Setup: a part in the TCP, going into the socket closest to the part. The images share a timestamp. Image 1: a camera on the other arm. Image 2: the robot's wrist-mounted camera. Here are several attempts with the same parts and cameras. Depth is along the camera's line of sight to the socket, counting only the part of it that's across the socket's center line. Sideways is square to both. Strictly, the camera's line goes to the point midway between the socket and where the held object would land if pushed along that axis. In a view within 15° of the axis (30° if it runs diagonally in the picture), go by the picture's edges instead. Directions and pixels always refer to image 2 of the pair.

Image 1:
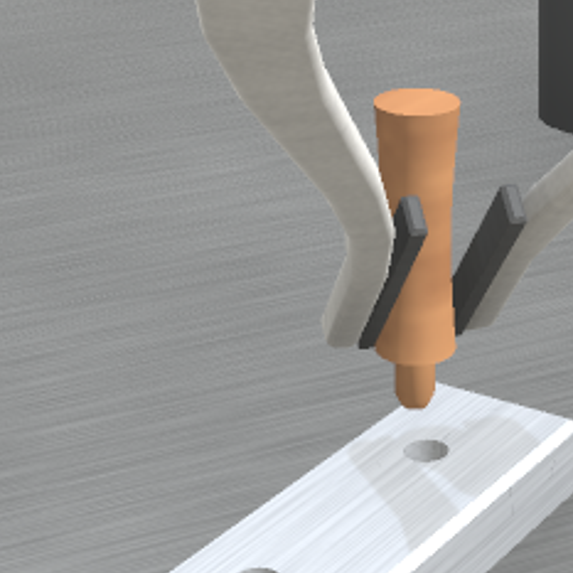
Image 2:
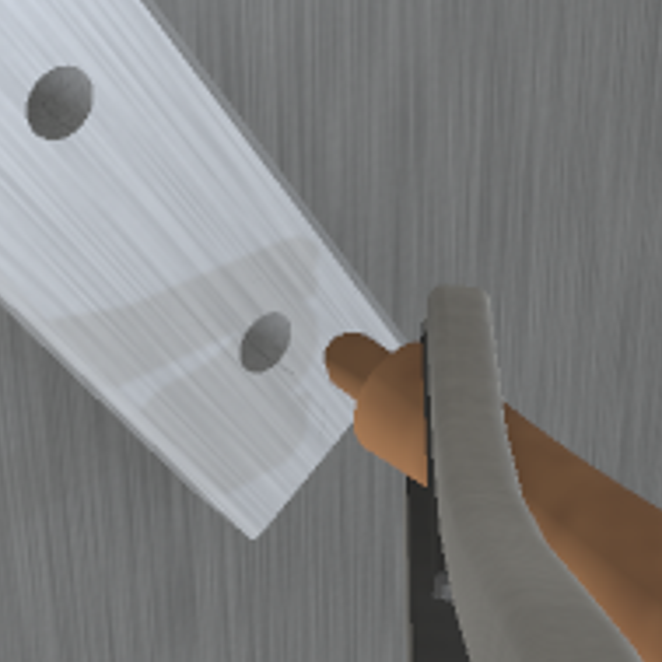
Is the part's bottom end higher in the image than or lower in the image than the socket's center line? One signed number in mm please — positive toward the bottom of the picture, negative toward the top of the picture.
-2.5
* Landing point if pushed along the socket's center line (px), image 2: (305, 329)
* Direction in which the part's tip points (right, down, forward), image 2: [-0.60, -0.35, 0.72]
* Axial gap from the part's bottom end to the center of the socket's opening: 4.0 mm

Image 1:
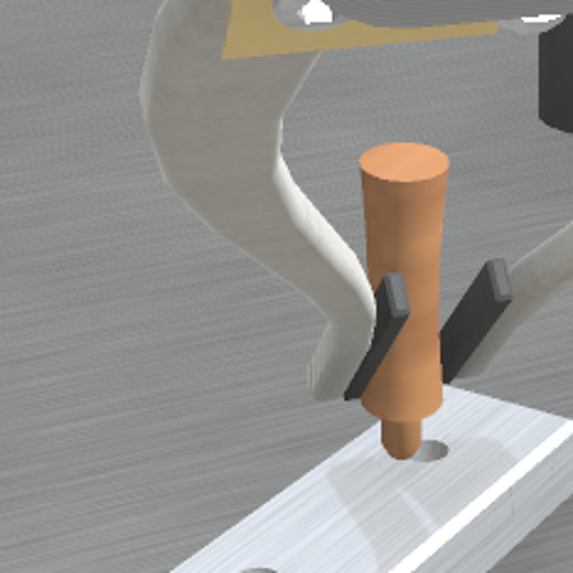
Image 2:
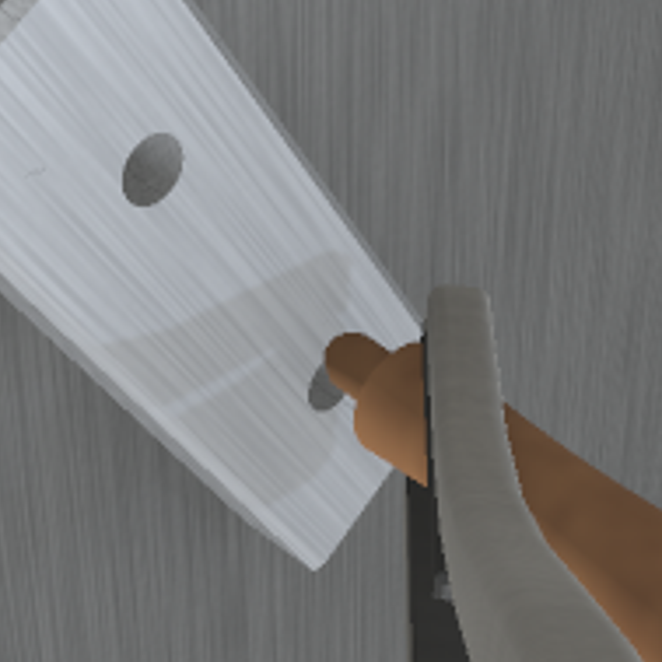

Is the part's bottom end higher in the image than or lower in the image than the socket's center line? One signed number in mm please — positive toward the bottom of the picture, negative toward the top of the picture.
-2.2
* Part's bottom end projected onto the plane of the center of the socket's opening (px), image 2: (335, 349)
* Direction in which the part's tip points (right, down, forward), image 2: [-0.60, -0.35, 0.72]
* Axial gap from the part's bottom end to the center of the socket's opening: 0.3 mm

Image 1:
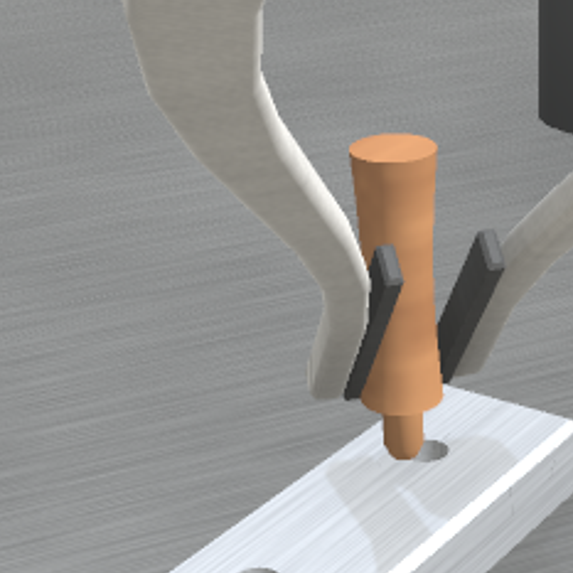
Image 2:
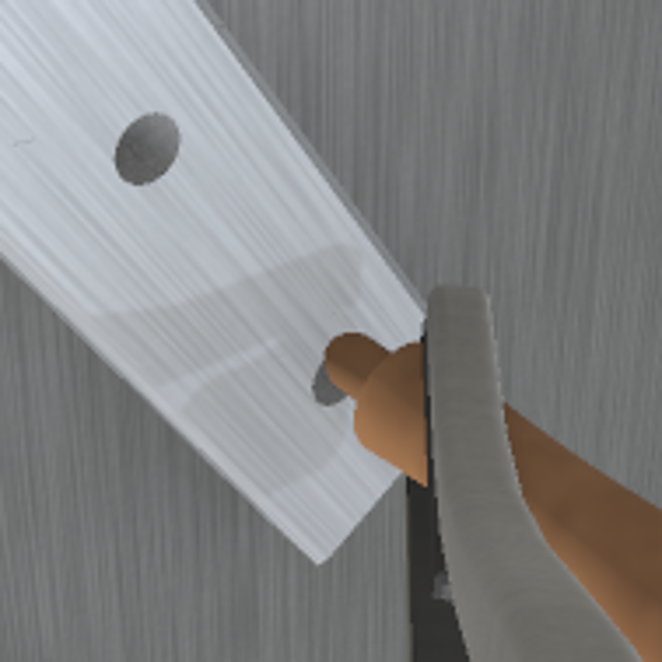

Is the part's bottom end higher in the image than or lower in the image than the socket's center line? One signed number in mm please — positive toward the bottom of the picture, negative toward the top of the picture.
-1.6
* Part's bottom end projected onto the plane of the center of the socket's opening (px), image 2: (334, 347)
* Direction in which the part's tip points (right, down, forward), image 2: [-0.60, -0.35, 0.72]
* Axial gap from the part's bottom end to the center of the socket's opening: 0.5 mm

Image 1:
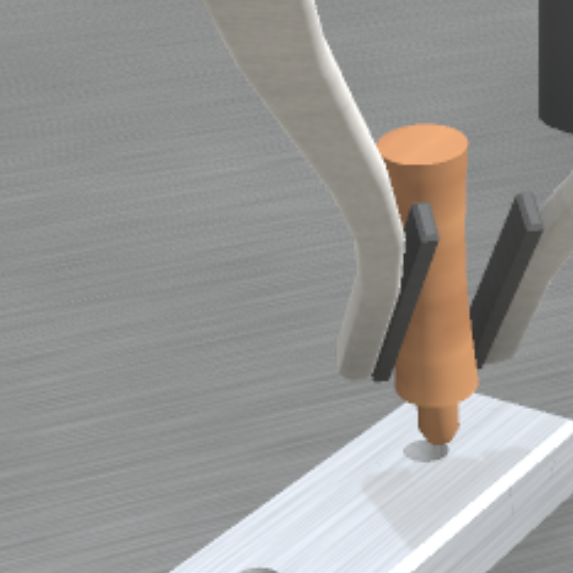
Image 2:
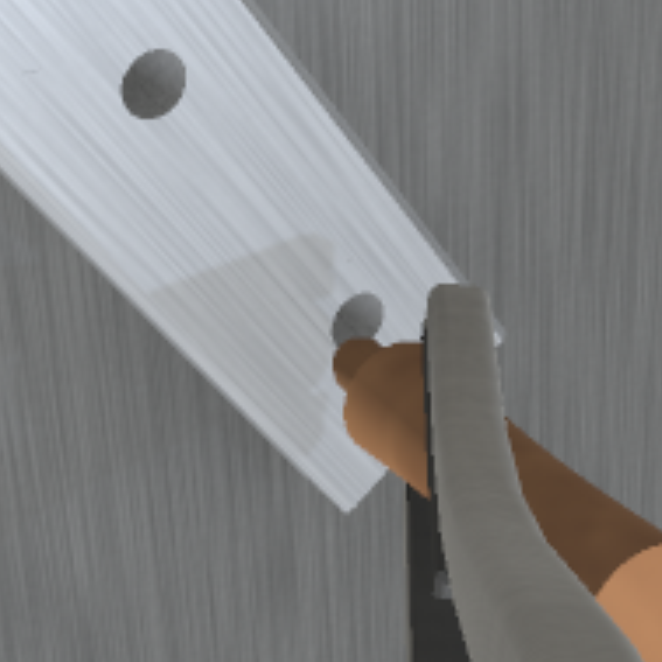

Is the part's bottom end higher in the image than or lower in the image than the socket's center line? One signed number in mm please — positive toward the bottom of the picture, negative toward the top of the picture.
2.5
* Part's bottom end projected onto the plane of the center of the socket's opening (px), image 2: (326, 338)
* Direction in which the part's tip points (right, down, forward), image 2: [-0.44, -0.28, 0.86]
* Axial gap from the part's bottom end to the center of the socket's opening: 3.1 mm

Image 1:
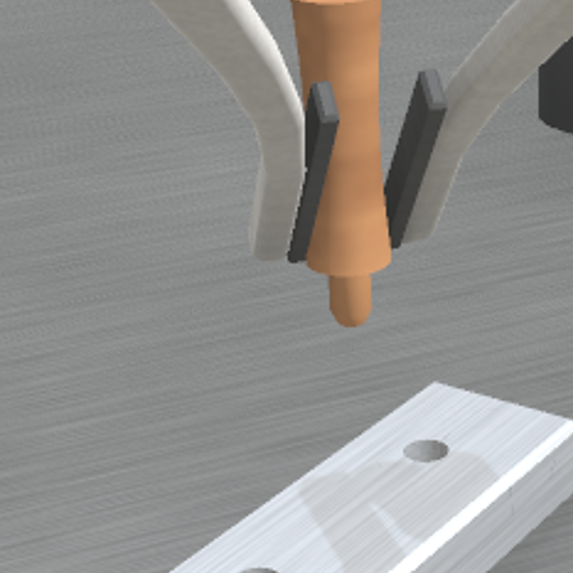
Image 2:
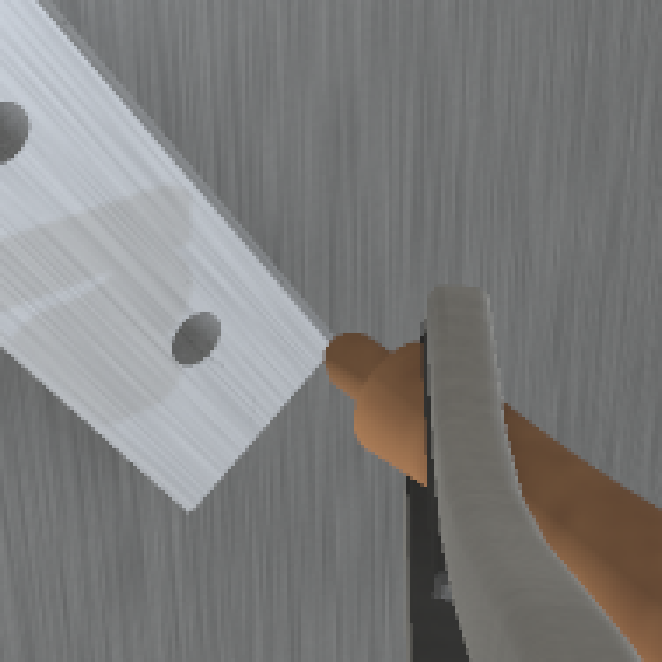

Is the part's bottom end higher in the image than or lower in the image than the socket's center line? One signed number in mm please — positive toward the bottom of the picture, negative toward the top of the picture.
-6.1
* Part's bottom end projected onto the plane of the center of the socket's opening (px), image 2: (211, 257)
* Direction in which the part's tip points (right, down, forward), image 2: [-0.60, -0.35, 0.72]
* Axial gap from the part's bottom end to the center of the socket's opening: 16.7 mm
